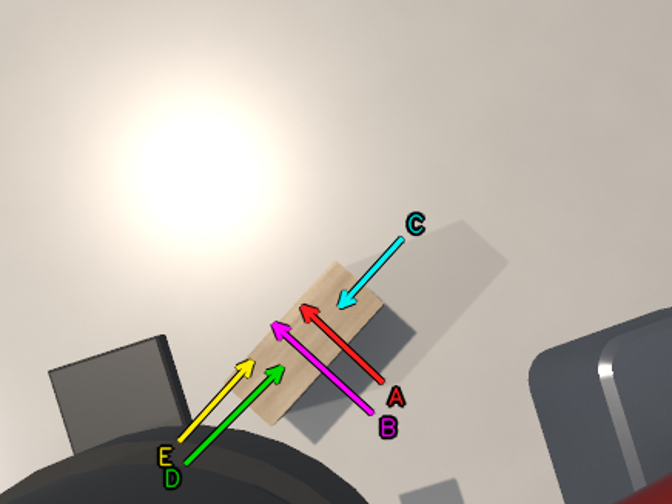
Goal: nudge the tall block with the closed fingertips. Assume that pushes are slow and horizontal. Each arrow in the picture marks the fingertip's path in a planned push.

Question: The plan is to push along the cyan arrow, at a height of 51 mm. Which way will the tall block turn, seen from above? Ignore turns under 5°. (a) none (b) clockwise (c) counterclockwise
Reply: a
